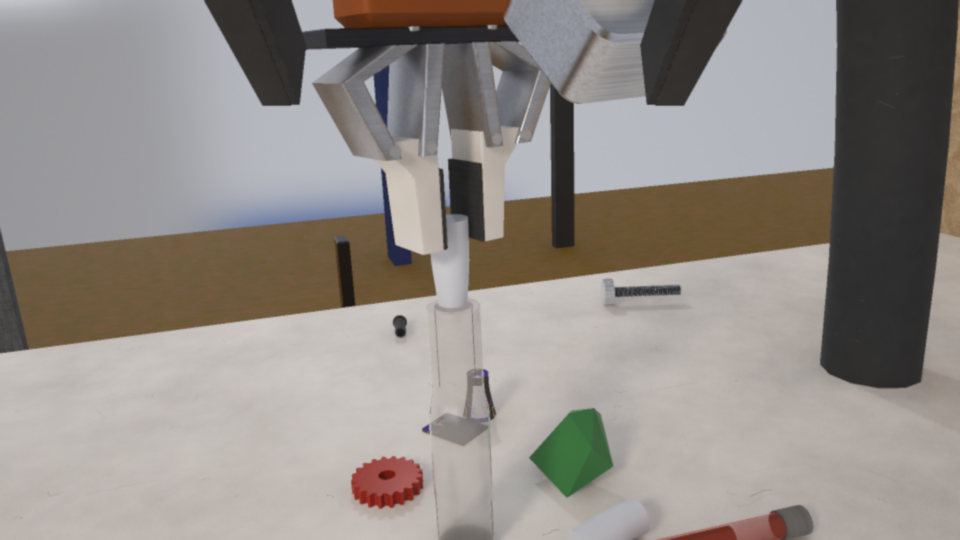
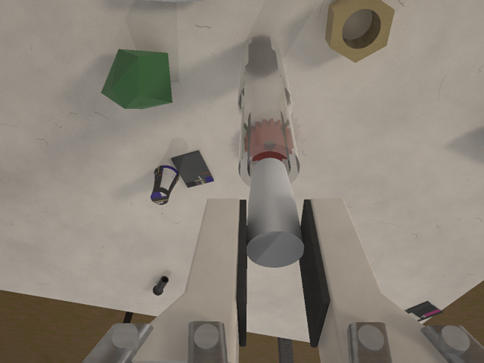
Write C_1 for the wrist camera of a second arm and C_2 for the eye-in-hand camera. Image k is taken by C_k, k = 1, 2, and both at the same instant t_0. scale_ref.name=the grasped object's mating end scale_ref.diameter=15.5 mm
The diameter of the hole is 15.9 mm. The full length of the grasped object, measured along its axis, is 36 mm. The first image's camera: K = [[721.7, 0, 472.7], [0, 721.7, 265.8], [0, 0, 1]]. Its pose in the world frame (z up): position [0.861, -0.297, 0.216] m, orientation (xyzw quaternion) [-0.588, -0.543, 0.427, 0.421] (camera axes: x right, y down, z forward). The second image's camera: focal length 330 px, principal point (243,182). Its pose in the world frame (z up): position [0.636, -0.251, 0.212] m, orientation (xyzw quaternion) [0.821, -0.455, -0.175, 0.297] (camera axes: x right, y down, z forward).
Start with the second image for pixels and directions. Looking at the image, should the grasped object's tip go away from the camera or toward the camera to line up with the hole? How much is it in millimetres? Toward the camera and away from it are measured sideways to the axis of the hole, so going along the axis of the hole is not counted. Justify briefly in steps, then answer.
The second image: leading end at (269,171), hole at (268,169)
The first image: leading end at (452,302), hole at (453,305)
Let g be the gap along the axis, d the offset away from the second image's camera, and s the offset to the right in the second image
s ≈ 0.0 mm
In the second image it looks 0.8 mm out along the axis: 0.62 g + 0.79 d = 0.8
In the first image it looks 1.2 mm out along the axis: 0.94 g + 0.26 d - 0.2 s = 1.2
Solving: g = 1.3 mm, d = 0.0 mm
Answer: 0.0 mm
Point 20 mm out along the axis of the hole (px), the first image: (450,259)
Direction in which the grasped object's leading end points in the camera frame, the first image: [0.05, 0.96, 0.28]
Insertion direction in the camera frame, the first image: [0.04, 0.96, 0.28]
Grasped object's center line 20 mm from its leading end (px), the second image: (272,210)
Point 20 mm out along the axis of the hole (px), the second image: (271,207)
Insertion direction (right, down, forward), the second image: [0.02, -0.65, 0.76]
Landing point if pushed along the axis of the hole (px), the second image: (269,169)
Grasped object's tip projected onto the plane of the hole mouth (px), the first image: (453,305)
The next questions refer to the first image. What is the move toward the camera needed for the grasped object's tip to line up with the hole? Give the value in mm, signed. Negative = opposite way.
0.0
